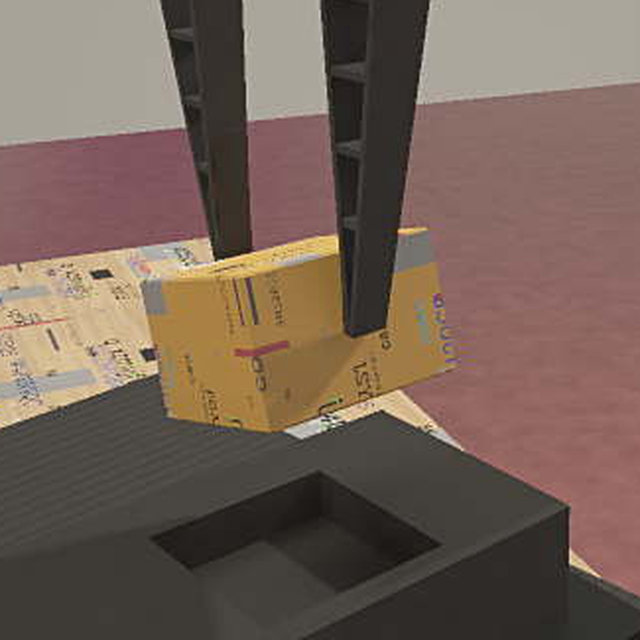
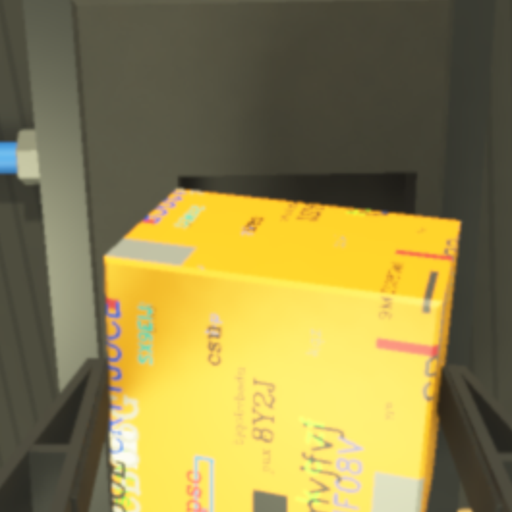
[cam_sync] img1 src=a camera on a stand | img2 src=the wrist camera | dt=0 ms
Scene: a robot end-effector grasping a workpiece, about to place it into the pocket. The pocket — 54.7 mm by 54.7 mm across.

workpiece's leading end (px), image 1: (310, 395)
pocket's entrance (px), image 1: (294, 541)
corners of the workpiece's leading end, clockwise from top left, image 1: (172, 418), (340, 364), (452, 370), (272, 434)
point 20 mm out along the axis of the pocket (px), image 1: (291, 471)
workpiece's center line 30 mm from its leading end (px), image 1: (286, 280)
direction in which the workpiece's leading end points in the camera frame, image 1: [0.19, 0.98, 0.05]
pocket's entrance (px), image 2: (296, 283)
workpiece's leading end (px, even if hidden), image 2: (307, 331)
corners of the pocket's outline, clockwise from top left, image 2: (177, 176), (417, 172), (406, 382), (186, 386)
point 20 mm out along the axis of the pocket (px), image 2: (301, 320)
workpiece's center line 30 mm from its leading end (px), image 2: (270, 407)
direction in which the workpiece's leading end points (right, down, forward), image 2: [0.28, -0.35, 0.89]
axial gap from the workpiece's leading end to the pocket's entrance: 39.0 mm
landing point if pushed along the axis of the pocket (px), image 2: (296, 257)
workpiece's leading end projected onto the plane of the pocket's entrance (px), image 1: (315, 531)
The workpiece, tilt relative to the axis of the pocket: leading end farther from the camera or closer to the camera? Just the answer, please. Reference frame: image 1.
closer
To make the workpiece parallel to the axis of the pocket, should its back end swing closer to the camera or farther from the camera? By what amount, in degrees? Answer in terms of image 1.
closer, 13 degrees
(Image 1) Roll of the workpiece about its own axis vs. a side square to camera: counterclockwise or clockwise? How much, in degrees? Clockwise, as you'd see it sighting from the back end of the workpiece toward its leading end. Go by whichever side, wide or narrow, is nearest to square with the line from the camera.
counterclockwise, 29 degrees
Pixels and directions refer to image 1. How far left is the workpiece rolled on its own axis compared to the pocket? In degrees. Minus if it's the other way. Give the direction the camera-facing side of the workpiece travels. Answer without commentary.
2
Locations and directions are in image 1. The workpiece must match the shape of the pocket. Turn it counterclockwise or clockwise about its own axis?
counterclockwise
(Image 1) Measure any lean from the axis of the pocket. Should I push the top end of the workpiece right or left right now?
Right
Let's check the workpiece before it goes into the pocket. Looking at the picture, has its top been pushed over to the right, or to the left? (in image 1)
Left
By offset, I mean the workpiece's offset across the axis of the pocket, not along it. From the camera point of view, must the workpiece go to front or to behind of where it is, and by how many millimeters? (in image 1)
To front, 3.8 mm
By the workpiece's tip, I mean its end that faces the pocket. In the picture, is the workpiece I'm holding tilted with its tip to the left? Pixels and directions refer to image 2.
No
